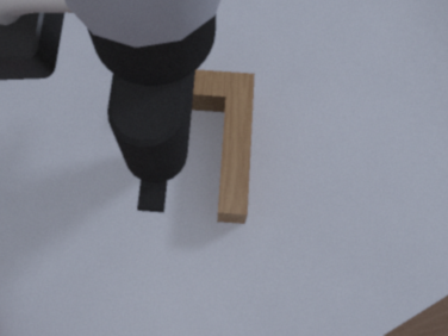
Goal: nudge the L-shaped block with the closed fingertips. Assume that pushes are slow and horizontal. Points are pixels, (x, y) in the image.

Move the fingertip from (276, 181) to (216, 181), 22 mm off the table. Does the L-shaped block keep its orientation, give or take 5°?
No.
